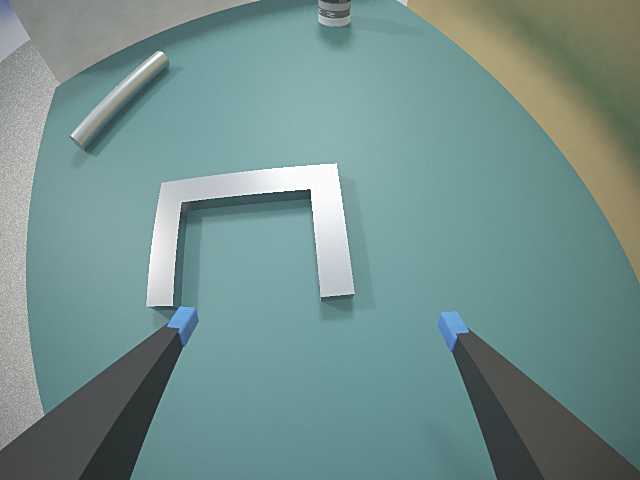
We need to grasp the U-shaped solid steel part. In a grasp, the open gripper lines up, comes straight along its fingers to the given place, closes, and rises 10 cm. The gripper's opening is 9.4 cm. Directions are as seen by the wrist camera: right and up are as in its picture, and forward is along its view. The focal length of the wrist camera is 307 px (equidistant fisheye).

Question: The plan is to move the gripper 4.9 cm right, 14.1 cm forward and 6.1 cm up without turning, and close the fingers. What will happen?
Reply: A finger hits the U-shaped solid steel part on the way in.

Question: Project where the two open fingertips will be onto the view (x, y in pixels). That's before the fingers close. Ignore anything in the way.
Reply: (321, 202) and (430, 205)
